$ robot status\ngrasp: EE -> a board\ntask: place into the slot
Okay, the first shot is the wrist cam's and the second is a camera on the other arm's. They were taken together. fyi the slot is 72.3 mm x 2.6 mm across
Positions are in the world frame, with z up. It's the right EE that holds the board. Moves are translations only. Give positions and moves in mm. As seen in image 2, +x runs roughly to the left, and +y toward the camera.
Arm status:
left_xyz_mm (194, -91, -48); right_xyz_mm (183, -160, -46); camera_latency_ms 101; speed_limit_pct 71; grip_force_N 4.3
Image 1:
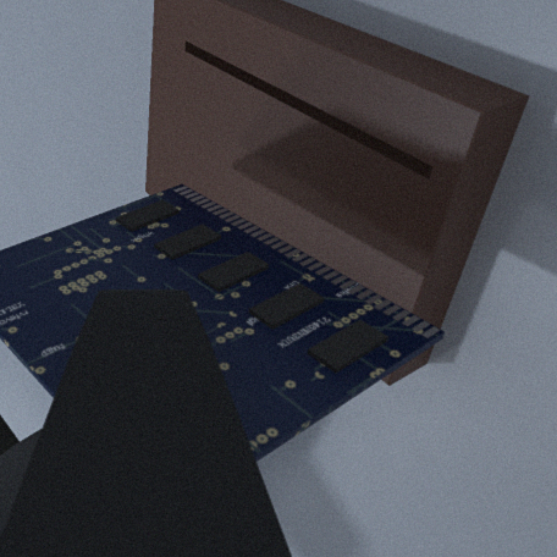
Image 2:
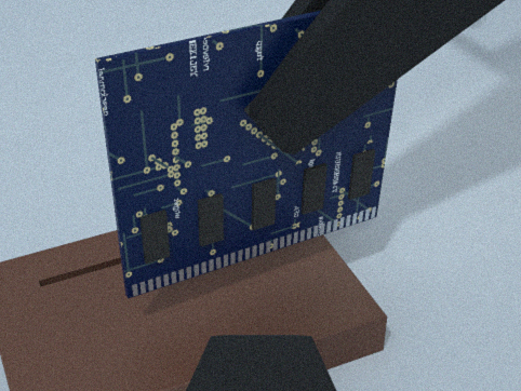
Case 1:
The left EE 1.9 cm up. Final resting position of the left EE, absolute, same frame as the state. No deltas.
(194, -91, -29)

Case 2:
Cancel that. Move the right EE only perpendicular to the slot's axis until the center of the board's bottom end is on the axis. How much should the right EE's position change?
(22, -19, 0)
